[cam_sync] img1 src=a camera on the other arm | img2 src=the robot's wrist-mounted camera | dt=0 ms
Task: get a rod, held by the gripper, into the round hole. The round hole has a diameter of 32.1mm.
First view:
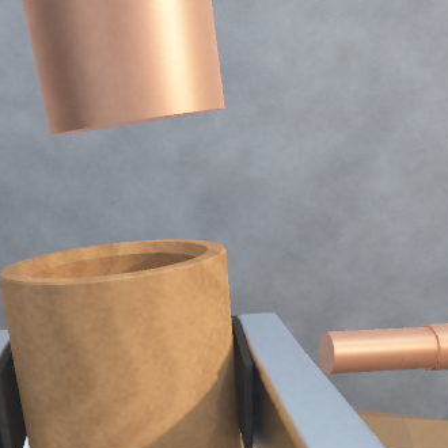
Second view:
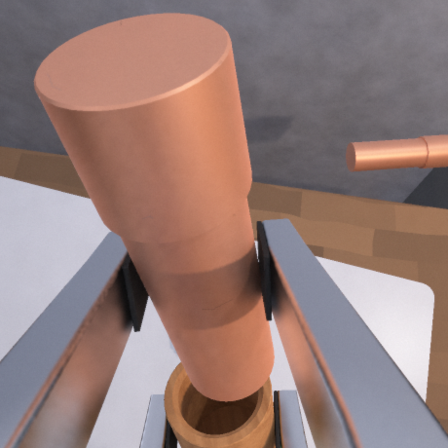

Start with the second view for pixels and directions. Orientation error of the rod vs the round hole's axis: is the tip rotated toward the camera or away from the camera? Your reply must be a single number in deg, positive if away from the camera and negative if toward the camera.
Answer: 1
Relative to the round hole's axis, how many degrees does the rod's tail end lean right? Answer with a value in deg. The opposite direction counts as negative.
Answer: -3
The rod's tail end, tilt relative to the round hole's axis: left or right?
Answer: Left
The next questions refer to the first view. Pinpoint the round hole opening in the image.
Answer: (113, 257)
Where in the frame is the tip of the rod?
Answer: (137, 122)
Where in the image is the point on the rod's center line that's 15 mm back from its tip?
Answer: (122, 31)
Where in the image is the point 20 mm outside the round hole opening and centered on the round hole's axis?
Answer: (99, 148)
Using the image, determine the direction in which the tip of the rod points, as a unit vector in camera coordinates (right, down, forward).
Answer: [0.15, 0.94, 0.30]
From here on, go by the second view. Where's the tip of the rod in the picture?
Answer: (230, 358)
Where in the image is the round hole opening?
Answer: (217, 391)
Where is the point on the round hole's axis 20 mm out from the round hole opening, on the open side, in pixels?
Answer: (210, 366)
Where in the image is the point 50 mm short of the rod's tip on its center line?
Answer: (202, 271)
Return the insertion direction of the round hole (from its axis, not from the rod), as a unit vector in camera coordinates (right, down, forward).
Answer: [0.07, 0.70, 0.71]
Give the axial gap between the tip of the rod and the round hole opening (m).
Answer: 0.0239 m
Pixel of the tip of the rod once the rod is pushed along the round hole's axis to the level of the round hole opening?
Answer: (236, 389)
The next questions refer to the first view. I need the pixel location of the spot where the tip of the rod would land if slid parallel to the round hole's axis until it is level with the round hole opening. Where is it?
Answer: (152, 253)
